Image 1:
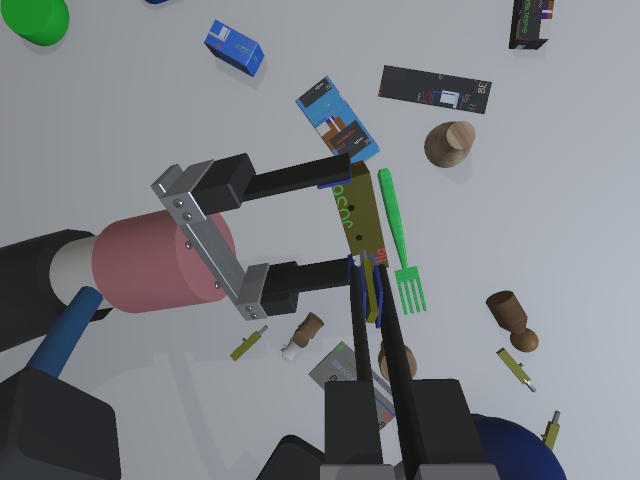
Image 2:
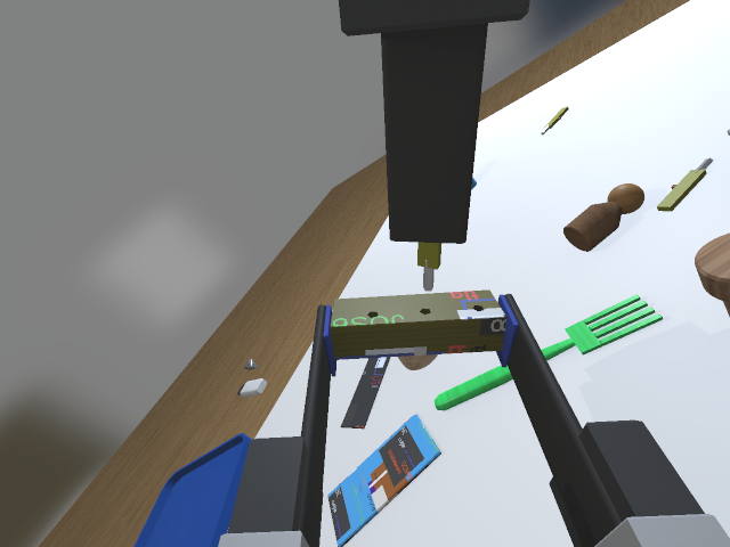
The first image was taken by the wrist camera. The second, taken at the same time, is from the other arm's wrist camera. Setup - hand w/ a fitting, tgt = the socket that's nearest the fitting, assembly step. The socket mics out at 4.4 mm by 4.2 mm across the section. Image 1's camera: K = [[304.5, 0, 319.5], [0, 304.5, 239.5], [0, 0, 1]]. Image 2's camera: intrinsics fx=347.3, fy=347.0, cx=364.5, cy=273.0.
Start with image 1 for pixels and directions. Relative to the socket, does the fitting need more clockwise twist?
No.
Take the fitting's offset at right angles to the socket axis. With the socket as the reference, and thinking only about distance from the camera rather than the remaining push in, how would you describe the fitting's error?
Further from the camera than the target
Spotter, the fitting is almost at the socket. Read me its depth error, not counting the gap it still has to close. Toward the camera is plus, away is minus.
-0.8 mm
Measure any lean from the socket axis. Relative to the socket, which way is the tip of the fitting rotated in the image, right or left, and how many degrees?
Right, 7 degrees
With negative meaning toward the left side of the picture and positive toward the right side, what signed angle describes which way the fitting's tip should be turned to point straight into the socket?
-7°
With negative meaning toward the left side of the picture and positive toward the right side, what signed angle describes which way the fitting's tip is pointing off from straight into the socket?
+7°
